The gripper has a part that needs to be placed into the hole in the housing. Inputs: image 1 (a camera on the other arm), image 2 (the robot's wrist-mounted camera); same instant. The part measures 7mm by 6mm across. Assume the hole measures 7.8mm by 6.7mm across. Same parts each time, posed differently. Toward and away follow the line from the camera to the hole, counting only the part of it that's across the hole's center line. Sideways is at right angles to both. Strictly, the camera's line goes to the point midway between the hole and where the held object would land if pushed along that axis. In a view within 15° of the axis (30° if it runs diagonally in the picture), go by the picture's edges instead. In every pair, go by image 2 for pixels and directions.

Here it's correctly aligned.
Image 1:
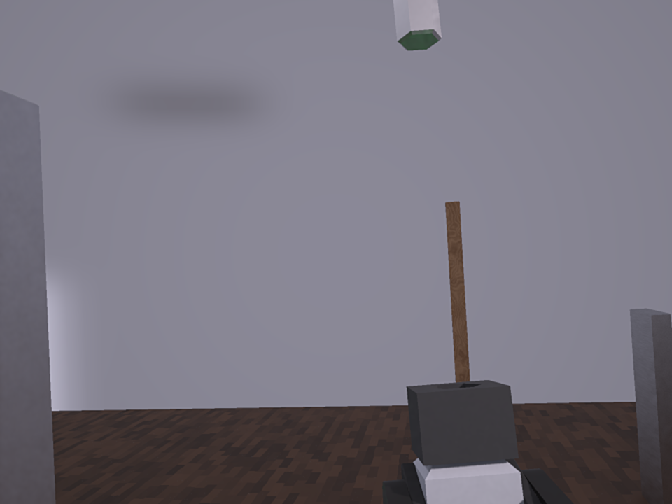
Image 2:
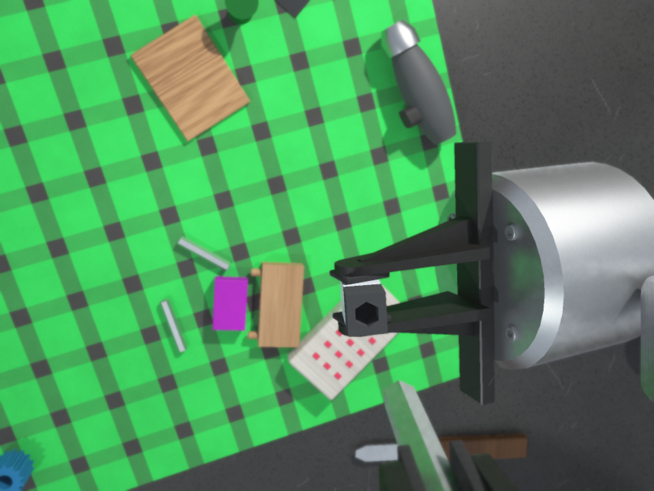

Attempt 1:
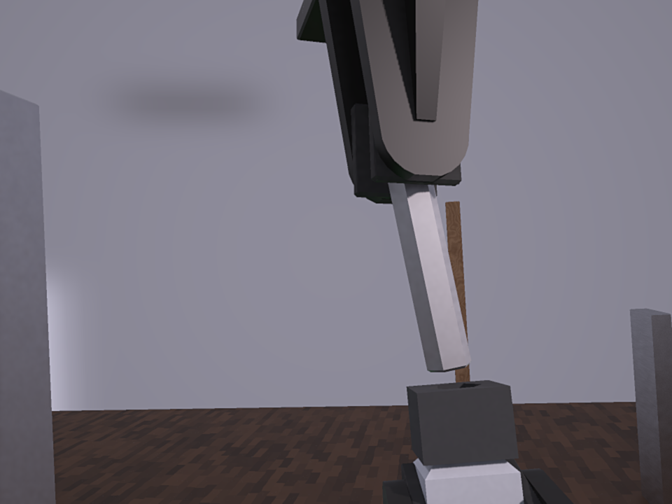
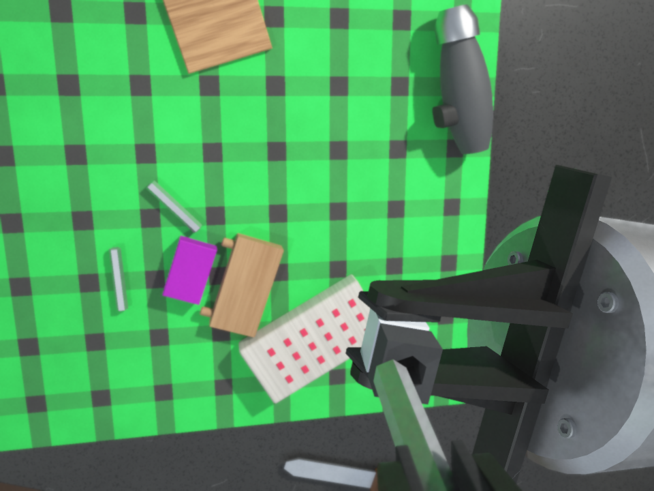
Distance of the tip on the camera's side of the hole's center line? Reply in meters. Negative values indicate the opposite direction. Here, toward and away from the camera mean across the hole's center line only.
0.0029
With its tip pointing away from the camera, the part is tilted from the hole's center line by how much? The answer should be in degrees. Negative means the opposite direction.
-8
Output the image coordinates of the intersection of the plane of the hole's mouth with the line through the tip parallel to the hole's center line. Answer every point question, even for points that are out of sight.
(387, 368)
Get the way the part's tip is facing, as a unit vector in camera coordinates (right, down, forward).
[-0.12, -0.37, 0.92]

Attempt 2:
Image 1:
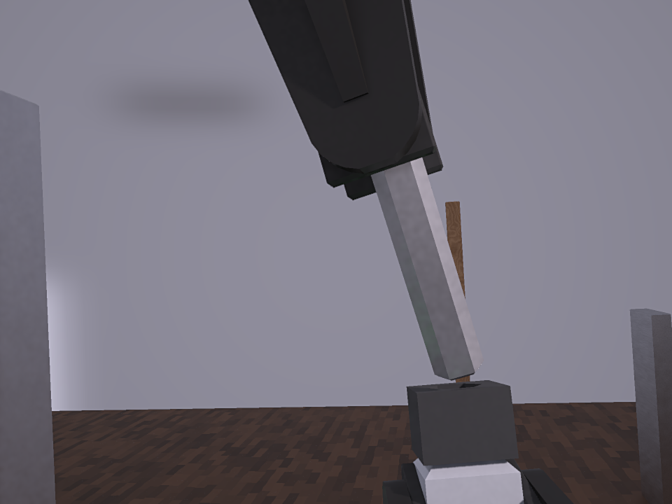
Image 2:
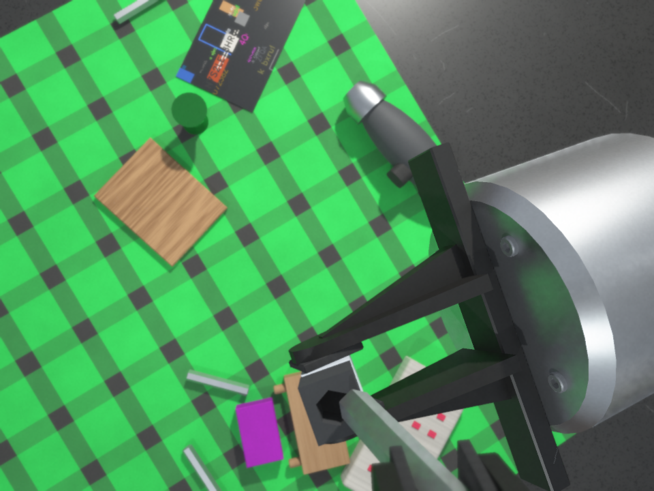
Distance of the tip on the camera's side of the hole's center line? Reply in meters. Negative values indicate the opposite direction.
0.0012
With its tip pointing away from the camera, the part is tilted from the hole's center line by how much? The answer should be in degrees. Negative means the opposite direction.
-10
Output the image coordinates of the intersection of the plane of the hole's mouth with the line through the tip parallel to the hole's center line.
(353, 400)
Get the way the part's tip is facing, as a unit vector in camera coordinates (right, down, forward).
[-0.33, -0.15, 0.93]

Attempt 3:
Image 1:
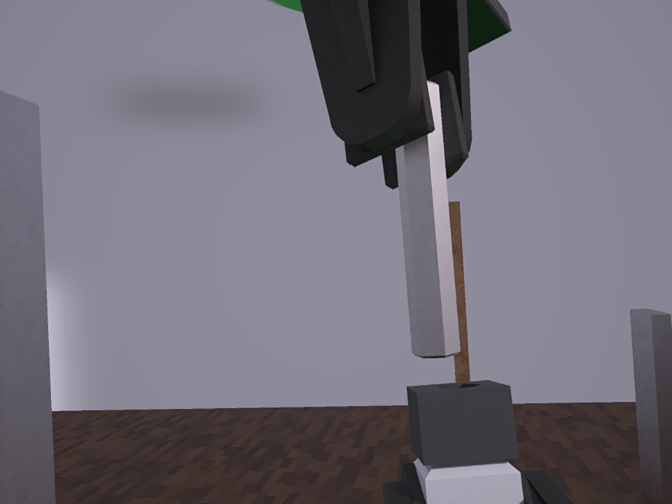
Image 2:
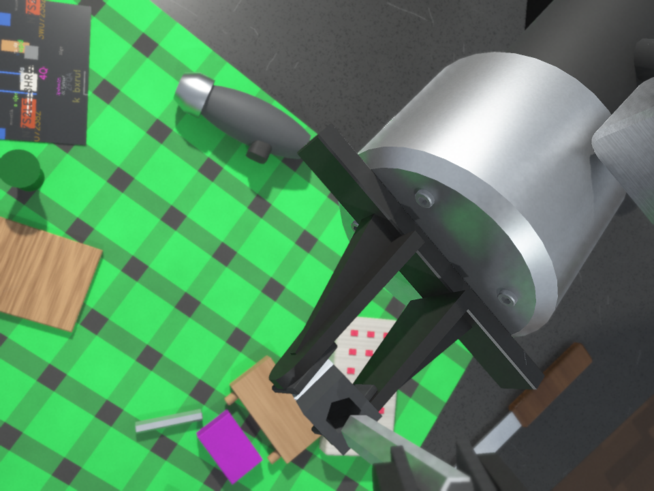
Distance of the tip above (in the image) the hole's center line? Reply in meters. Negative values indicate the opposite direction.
-0.0017
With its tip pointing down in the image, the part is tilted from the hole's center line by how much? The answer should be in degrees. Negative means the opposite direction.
5
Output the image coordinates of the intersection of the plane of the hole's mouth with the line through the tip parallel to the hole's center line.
(350, 422)
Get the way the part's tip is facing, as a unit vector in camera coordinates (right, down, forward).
[-0.31, 0.05, 0.95]

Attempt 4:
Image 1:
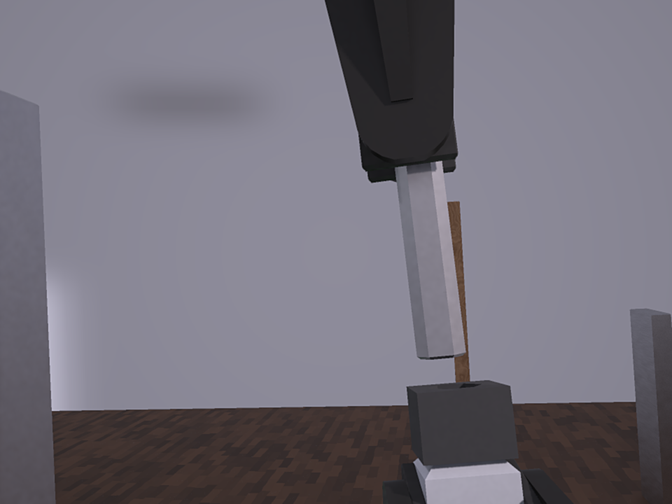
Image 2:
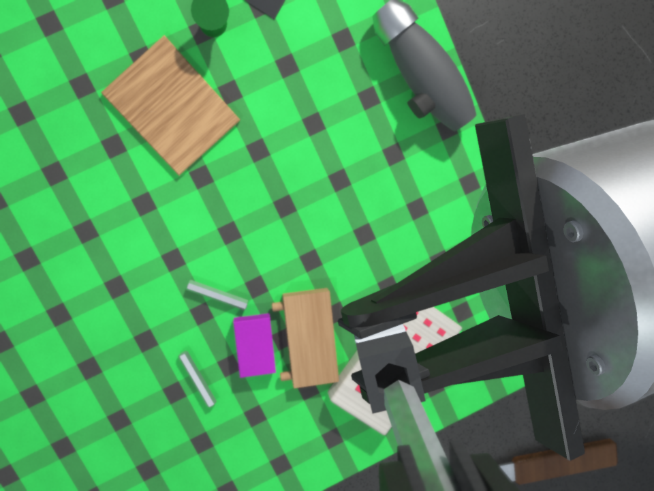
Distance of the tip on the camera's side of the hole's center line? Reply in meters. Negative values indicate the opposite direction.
-0.0016
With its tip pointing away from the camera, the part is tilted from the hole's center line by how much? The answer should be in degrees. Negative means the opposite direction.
-2
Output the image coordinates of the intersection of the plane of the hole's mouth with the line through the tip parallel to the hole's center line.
(396, 386)
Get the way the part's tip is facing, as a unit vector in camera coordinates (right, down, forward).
[-0.06, -0.19, 0.98]
